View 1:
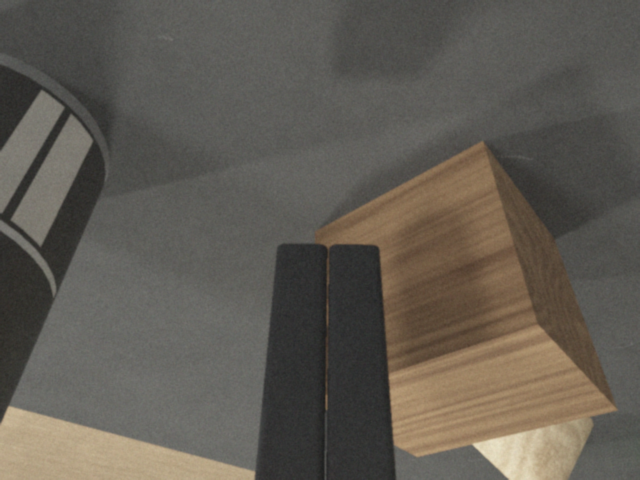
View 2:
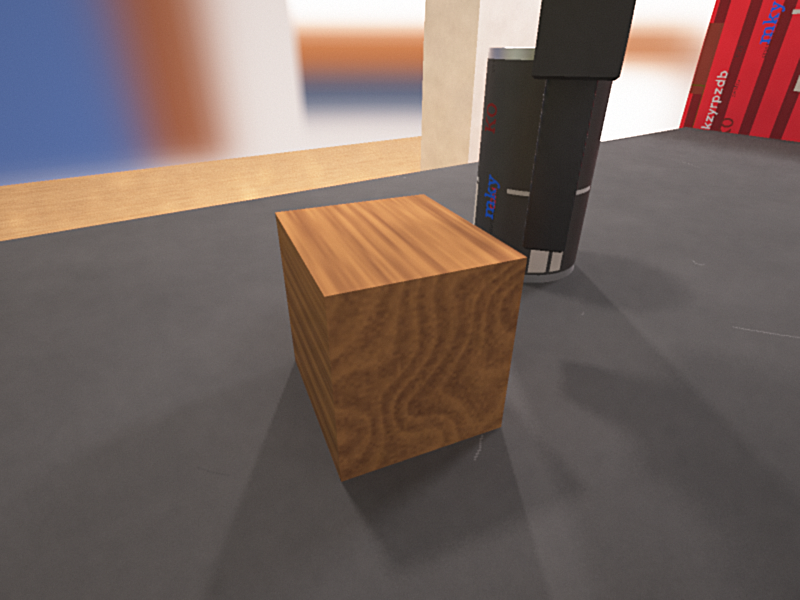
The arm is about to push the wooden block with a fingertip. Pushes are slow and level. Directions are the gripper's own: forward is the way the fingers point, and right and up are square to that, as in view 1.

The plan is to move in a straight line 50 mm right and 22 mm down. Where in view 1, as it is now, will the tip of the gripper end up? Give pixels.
[511, 314]

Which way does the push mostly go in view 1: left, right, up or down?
right

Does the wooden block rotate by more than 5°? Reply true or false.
true

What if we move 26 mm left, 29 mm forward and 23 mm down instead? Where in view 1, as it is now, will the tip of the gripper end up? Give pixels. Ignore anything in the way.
[244, 233]

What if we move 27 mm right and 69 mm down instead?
[404, 388]

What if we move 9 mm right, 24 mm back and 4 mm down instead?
[367, 358]

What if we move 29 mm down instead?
[327, 325]

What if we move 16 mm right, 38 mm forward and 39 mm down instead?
[374, 247]

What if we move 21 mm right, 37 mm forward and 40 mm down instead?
[389, 252]

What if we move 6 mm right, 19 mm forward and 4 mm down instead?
[349, 216]
